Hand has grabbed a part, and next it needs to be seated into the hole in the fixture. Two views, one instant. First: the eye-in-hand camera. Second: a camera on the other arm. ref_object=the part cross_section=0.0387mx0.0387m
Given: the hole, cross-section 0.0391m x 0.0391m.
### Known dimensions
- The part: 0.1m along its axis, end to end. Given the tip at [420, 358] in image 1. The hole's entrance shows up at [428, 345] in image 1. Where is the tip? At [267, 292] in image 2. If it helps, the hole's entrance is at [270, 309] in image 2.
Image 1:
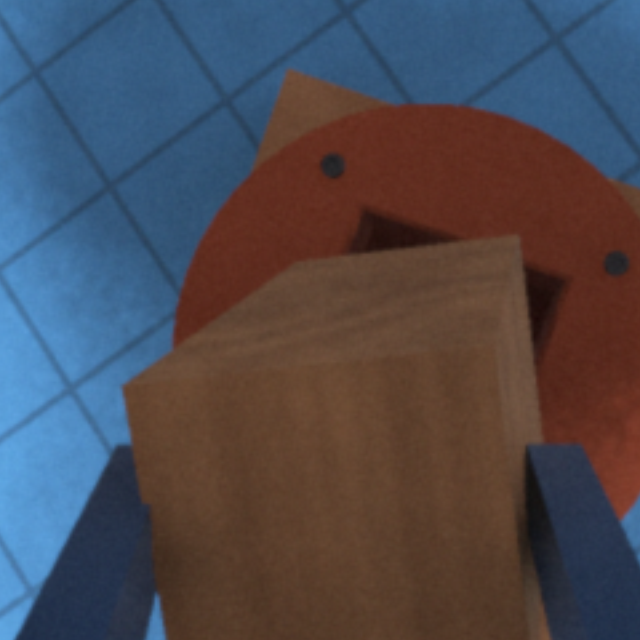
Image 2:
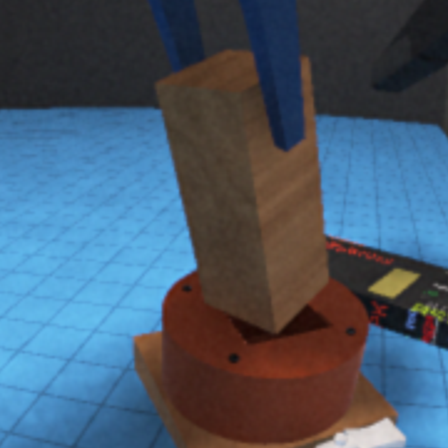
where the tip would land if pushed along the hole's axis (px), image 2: [265, 310]
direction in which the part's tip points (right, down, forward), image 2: [0.16, 0.80, 0.59]
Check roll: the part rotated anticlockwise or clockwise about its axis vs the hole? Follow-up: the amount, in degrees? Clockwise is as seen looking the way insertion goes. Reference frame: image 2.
anticlockwise, 26°
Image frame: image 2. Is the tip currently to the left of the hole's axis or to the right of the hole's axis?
left
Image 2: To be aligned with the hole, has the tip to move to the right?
yes
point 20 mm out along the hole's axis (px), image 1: [425, 340]
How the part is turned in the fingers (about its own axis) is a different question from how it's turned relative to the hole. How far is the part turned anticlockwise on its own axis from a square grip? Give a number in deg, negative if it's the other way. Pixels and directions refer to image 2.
8
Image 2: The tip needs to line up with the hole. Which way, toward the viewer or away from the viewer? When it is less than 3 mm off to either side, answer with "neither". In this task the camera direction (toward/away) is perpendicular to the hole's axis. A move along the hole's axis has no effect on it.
neither
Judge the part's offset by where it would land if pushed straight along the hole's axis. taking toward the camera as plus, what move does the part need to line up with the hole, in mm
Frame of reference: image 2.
-1 mm
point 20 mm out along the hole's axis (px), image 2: [275, 270]
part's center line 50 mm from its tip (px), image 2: [251, 191]
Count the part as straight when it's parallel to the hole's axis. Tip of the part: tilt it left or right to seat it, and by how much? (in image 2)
Left by 11°
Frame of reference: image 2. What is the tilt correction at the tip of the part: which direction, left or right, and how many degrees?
Left, 11°
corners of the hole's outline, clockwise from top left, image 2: [213, 294], [288, 280], [330, 325], [249, 343]
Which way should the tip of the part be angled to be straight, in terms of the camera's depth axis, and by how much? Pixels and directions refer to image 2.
Toward the camera, 7°
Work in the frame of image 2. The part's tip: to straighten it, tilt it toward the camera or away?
Toward, by 7°.
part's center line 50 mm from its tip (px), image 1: [387, 428]
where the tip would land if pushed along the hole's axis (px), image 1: [422, 359]
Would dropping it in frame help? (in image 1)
No
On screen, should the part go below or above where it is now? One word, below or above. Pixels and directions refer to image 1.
above
